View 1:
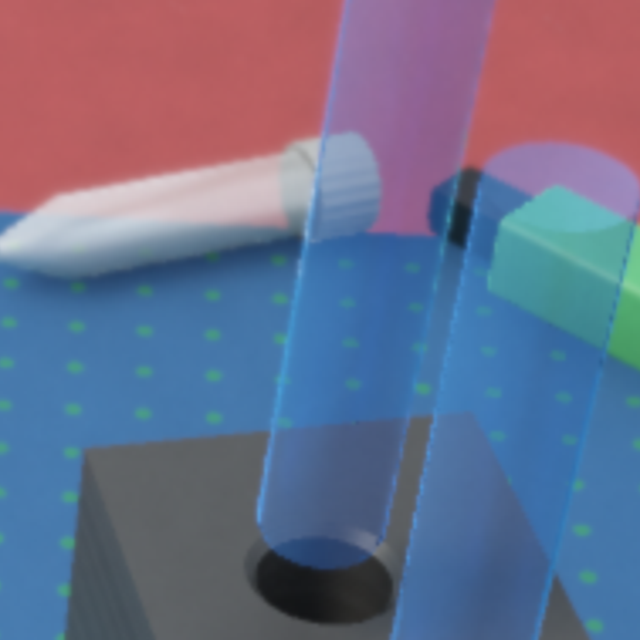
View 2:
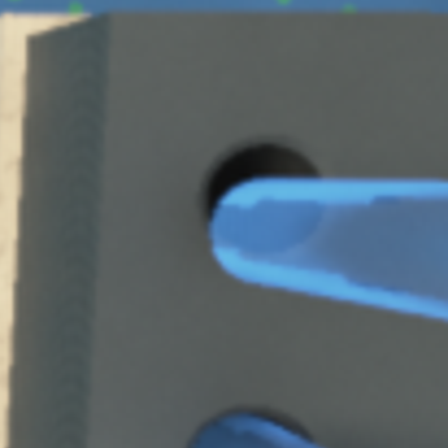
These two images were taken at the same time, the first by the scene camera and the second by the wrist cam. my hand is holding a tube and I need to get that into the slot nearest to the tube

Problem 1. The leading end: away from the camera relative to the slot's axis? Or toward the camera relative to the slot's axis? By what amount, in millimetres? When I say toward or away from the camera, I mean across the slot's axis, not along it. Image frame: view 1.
3.3 mm toward
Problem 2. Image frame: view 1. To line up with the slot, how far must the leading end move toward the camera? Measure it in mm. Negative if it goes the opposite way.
-3.3
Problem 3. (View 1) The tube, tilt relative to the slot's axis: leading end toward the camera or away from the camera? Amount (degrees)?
2° toward
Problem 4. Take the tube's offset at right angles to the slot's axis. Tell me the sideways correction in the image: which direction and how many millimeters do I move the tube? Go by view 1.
Right, 0.9 mm
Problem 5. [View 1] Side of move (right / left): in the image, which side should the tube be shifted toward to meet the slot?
Right
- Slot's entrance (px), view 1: (325, 572)
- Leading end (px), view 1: (319, 532)
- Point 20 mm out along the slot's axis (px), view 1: (361, 361)
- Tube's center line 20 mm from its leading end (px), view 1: (361, 309)
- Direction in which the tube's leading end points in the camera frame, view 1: [-0.01, 0.74, 0.68]
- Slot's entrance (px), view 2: (268, 199)
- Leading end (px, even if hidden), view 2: (263, 231)
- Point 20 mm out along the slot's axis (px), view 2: (345, 209)
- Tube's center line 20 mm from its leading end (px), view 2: (350, 239)
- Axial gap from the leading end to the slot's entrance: 6.4 mm
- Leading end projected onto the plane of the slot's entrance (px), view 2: (242, 227)
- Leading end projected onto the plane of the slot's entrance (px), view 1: (308, 597)
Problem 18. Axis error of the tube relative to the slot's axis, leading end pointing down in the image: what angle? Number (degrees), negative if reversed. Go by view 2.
1
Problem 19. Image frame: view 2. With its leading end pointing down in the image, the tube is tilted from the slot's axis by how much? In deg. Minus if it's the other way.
1
